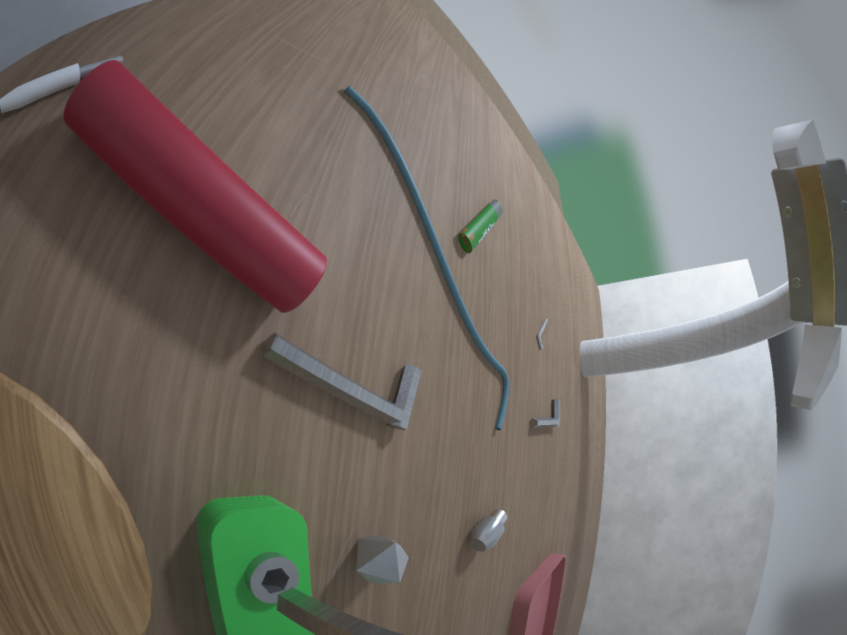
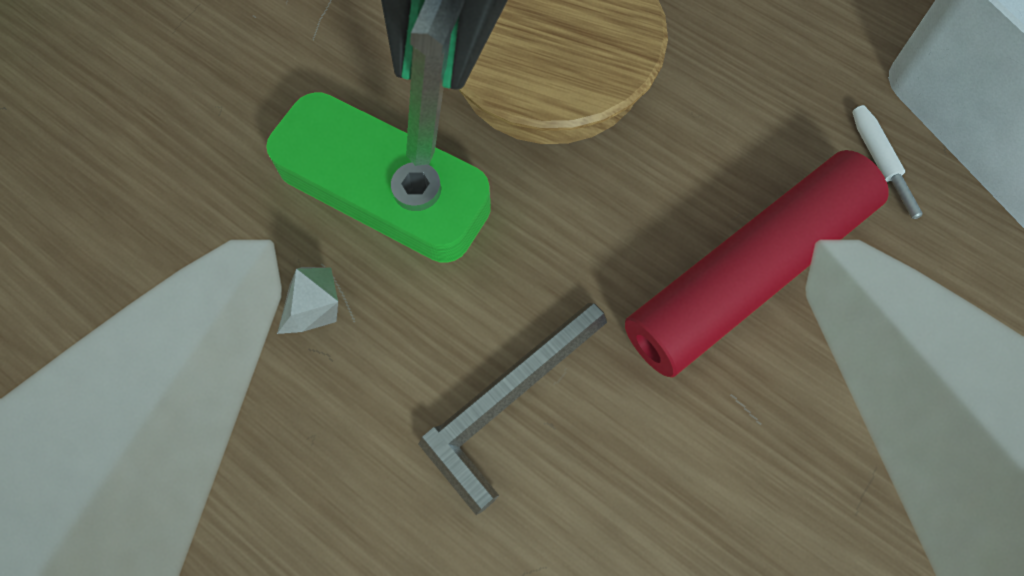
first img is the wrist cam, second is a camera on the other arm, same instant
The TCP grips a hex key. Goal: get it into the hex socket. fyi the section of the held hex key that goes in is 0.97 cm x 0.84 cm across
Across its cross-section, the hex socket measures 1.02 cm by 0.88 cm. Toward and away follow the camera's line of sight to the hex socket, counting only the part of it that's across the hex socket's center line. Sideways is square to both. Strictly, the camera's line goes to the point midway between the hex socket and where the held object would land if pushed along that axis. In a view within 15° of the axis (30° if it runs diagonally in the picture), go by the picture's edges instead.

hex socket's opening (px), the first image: (275, 580)
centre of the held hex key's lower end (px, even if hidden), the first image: (289, 602)
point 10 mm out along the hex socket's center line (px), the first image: (292, 595)
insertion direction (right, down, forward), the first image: [-0.79, 0.14, 0.60]
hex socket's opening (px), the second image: (415, 183)
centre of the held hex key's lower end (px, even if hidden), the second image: (420, 154)
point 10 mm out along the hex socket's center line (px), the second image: (411, 169)
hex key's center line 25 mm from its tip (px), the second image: (423, 118)
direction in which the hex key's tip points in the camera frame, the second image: [-0.15, 0.28, 0.95]
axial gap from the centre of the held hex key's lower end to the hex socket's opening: 15.1 mm
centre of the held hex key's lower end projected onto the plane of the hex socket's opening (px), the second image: (425, 176)
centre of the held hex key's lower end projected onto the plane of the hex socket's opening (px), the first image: (264, 579)
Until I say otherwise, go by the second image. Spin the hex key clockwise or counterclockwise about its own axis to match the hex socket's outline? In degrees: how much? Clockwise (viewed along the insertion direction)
11.4 deg clockwise
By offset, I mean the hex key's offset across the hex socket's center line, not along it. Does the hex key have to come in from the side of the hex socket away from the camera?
Yes
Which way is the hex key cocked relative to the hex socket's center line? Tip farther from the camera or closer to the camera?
farther
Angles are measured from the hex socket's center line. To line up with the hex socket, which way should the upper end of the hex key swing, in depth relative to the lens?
Away from the lens
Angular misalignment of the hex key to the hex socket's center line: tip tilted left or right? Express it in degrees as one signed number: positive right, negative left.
-7.9
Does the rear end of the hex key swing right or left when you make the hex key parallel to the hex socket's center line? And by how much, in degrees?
7.9 deg left
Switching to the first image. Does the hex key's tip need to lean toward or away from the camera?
It needs to lean toward the camera.
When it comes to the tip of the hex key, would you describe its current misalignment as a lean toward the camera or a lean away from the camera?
Away
